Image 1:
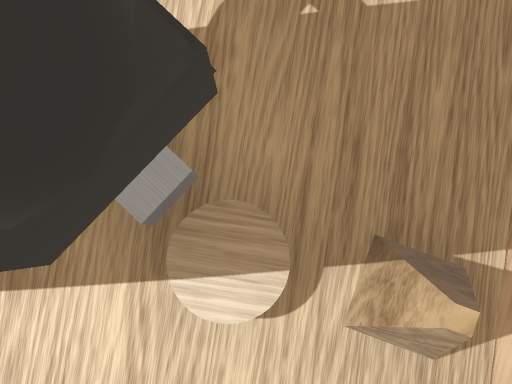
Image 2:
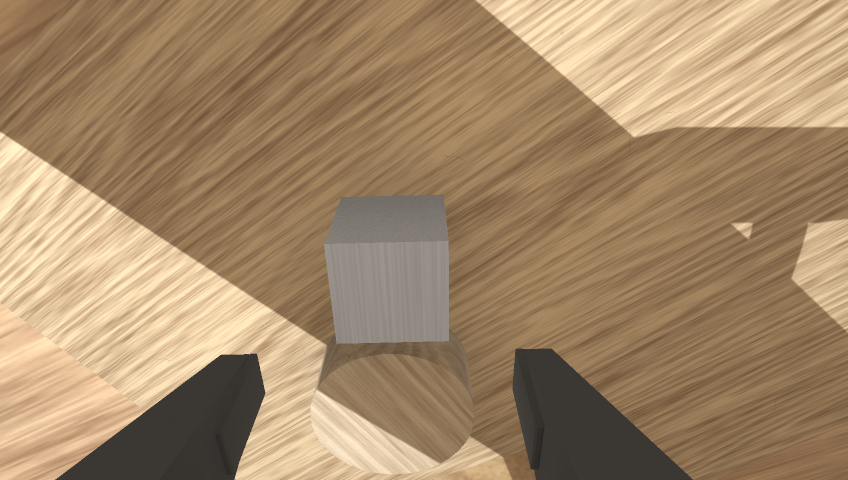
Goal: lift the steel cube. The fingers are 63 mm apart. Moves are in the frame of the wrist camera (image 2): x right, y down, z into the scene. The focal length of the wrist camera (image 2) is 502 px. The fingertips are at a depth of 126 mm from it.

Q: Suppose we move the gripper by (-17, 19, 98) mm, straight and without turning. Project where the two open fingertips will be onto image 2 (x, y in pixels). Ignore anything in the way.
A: (294, 356) and (435, 354)

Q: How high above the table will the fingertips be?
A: 2 mm

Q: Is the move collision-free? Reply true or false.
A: false

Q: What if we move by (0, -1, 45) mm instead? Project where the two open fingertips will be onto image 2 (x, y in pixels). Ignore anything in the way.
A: (304, 334) and (490, 331)

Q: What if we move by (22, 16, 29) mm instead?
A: (363, 398) and (567, 394)

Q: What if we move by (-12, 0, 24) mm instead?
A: (246, 352) and (457, 348)
